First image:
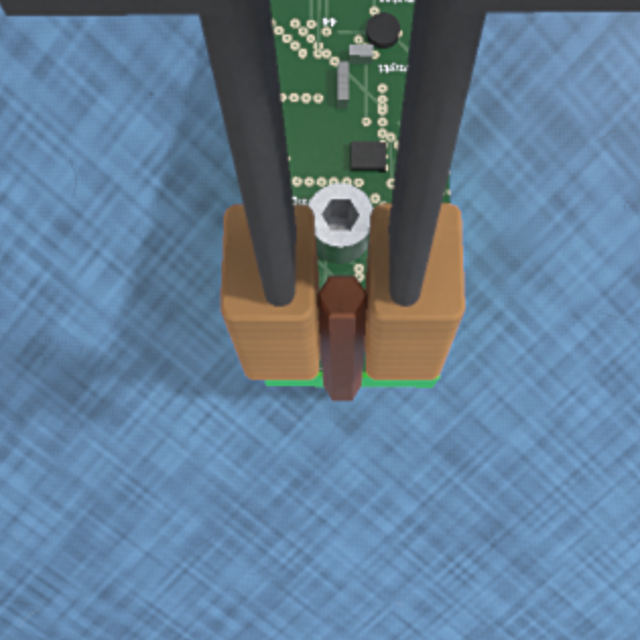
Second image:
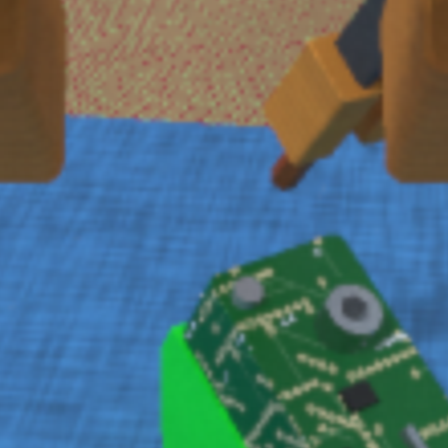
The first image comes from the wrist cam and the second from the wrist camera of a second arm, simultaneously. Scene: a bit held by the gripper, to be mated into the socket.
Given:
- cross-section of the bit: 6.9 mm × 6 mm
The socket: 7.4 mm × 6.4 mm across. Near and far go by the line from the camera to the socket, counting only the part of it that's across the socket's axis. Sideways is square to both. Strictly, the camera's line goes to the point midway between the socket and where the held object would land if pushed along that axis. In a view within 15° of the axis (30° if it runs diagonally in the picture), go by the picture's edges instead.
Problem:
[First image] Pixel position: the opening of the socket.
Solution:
[340, 214]
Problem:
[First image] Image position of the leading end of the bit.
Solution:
[342, 386]
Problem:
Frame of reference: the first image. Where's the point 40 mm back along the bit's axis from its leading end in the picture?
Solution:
[342, 295]
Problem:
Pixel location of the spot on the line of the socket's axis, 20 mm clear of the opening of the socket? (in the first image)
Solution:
[345, 164]
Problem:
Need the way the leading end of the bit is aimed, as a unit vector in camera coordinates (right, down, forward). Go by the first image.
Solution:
[0.01, 0.24, 0.97]
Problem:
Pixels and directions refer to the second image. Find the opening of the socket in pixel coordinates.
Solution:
[355, 308]
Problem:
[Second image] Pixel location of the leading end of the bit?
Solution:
[281, 179]
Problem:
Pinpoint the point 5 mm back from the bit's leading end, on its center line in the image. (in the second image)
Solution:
[290, 168]
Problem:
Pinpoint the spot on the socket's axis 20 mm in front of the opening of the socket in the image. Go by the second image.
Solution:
[389, 260]
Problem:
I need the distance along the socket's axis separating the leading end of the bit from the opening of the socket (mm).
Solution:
3.4 mm
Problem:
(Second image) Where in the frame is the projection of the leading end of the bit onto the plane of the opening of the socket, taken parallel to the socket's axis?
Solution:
[277, 188]
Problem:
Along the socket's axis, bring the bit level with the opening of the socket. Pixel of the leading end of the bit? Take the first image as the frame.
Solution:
[341, 389]
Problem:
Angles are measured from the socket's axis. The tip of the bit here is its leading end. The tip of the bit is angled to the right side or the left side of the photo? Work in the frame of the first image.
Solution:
It is angled to the right side.
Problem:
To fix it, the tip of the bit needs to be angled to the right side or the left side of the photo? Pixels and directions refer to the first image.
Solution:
It needs to be angled to the left side.
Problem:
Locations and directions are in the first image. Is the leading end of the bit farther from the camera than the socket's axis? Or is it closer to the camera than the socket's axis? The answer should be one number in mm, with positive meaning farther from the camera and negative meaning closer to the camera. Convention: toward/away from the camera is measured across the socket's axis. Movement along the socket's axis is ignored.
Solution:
-33.5
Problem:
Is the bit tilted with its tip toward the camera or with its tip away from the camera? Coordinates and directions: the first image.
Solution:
It's tilted 5.3° with its tip toward the camera.
